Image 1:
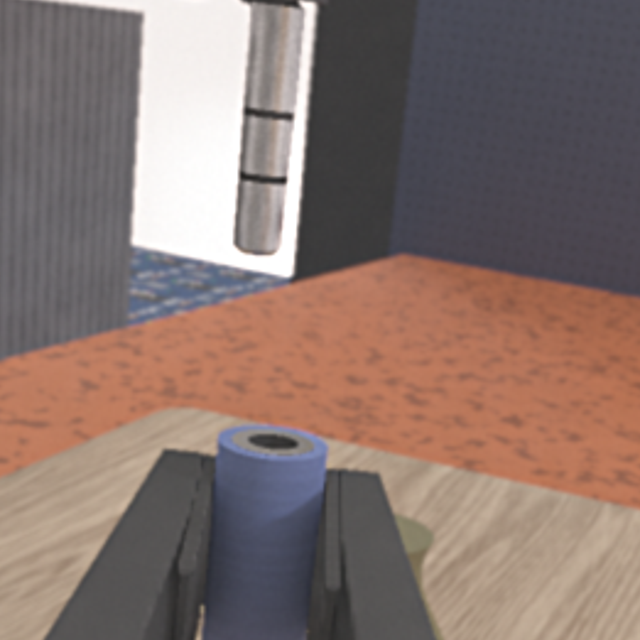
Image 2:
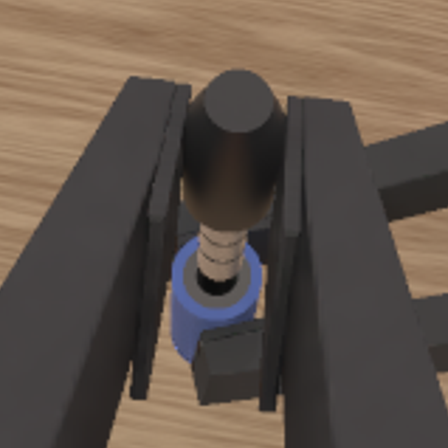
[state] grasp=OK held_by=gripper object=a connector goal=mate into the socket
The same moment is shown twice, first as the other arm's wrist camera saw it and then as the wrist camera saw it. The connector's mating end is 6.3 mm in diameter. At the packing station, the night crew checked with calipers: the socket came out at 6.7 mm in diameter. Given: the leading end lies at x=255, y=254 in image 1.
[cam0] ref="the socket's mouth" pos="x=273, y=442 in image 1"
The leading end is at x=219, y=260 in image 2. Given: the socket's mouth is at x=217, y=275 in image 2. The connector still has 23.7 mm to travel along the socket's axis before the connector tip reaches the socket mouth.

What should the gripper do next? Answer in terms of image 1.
Shift the connector 4 mm right and 2 mm closer to the camera. Then slide it straight in.
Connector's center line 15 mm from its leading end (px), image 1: x=267, y=130
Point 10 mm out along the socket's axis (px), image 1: x=280, y=367
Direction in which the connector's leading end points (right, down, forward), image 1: [-0.12, 0.94, 0.33]
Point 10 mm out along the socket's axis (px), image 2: x=219, y=257
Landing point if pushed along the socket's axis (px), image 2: x=214, y=304
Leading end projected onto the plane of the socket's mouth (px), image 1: x=239, y=435
